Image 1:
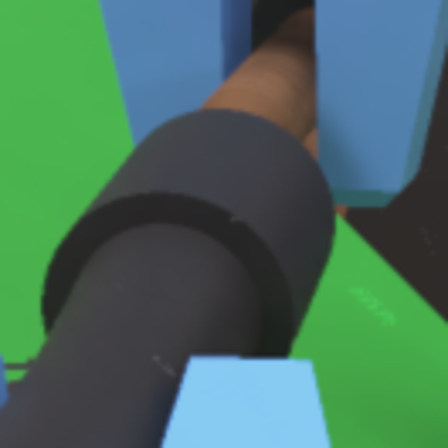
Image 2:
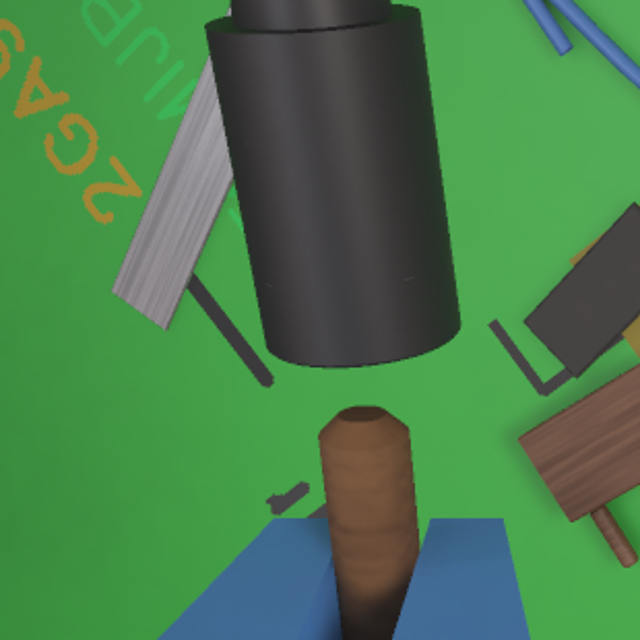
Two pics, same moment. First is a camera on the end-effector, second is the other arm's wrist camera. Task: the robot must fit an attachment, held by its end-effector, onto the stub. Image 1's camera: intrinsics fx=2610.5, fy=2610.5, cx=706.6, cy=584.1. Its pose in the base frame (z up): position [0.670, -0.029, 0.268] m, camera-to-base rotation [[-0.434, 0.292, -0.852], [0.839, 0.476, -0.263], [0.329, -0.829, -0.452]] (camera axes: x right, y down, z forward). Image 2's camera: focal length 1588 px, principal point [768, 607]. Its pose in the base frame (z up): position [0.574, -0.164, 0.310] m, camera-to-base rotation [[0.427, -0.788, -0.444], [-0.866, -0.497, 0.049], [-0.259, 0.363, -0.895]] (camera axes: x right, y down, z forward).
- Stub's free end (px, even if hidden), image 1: [237, 142]
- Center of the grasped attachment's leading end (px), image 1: [225, 216]
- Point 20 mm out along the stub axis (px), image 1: [177, 211]
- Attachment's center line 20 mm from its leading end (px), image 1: [180, 294]
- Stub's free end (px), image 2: [361, 413]
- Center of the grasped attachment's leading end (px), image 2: [365, 336]
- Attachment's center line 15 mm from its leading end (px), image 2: [335, 150]
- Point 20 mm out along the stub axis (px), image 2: [335, 162]
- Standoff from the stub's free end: 5 mm
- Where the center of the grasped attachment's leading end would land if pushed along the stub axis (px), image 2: [371, 395]
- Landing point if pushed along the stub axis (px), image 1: [239, 199]

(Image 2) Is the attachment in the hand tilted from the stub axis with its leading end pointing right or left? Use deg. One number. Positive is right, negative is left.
3.1

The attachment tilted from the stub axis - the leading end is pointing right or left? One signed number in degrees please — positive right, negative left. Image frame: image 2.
3.1

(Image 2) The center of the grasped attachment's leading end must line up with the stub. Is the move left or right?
Left

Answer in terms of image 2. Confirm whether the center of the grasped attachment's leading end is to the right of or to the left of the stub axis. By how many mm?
1 mm right

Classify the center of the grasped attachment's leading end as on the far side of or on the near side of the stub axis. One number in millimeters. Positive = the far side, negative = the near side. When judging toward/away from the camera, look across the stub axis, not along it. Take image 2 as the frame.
4

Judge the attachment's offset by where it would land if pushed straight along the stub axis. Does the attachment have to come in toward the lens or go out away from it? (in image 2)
in
